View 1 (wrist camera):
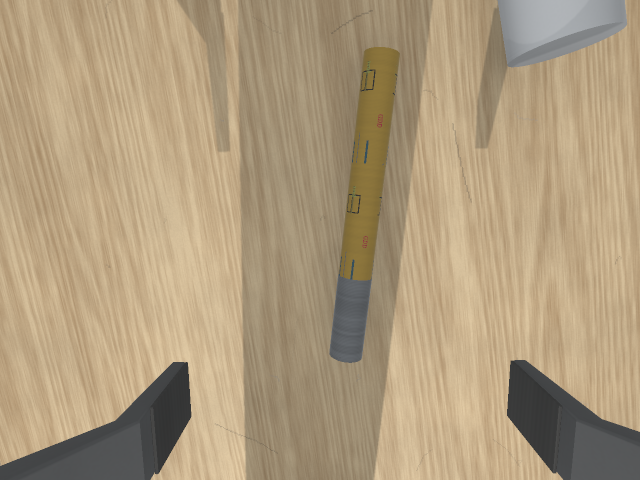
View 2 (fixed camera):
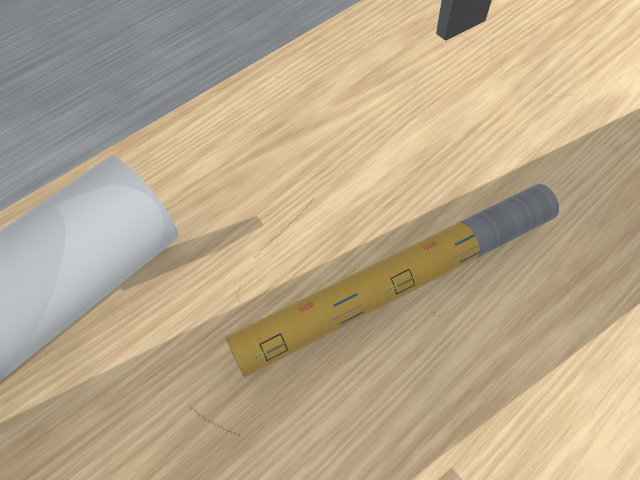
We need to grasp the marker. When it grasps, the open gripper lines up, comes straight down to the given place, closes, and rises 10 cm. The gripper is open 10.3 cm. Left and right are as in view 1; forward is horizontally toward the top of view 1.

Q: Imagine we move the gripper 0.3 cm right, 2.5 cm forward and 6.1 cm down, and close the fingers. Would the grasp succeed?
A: Yes
